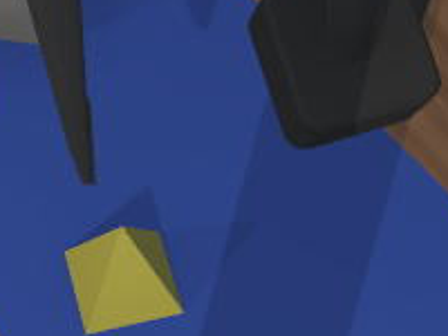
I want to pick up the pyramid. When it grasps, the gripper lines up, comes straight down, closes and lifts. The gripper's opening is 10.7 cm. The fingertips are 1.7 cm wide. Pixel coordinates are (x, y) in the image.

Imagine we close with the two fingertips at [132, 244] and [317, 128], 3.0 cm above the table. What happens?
A finger hits the pyramid on the way in.
